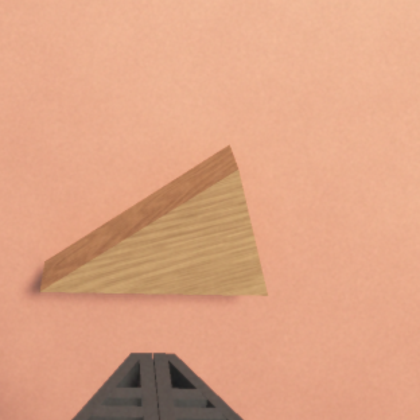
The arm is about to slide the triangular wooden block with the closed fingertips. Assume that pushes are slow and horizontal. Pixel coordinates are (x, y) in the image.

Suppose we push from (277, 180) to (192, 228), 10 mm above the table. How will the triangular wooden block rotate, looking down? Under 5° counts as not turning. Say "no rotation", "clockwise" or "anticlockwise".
no rotation
